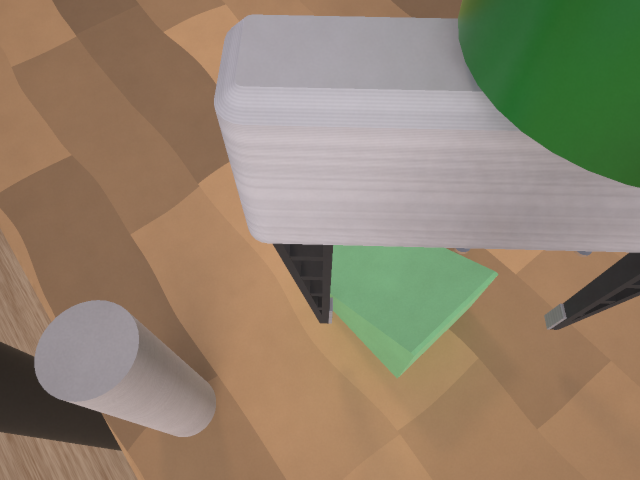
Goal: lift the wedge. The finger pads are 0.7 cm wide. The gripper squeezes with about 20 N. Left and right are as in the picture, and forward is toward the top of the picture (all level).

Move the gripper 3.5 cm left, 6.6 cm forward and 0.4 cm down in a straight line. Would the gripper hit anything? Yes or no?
No
